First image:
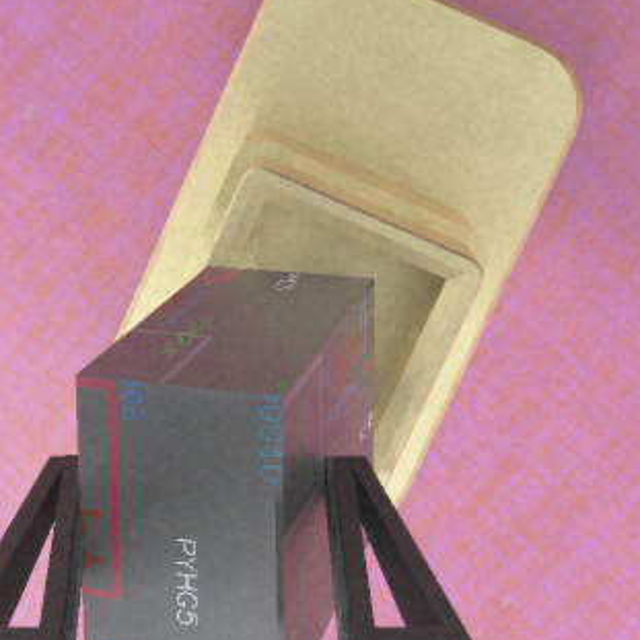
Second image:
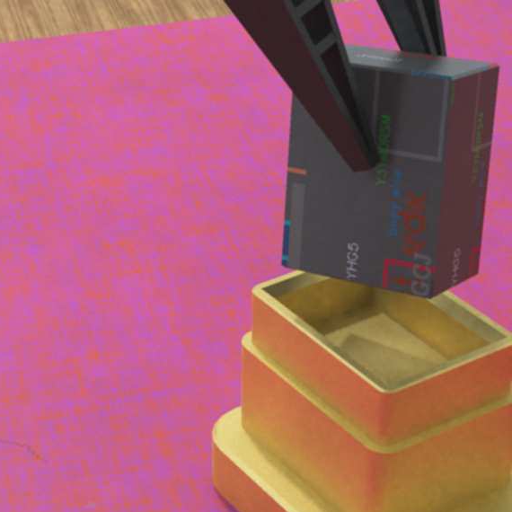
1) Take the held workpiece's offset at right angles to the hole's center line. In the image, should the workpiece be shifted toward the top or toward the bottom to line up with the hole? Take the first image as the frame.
Toward the top

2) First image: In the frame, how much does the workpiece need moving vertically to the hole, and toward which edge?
1.2 mm, toward the top edge

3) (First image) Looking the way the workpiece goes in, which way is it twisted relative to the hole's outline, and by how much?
Counterclockwise, 23.2°

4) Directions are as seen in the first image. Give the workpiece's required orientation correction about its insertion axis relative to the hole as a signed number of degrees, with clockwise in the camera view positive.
23.2°

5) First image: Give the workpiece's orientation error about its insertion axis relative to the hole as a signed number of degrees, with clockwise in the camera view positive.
-23.2°

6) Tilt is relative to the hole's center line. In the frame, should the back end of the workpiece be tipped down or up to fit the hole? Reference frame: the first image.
up

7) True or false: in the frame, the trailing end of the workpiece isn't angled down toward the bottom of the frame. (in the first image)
False

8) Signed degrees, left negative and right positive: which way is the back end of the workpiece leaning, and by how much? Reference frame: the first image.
-14.2°

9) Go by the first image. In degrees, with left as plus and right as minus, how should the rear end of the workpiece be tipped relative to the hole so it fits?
-14.2°

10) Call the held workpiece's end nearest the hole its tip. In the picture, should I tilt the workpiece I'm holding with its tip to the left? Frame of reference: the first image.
Yes
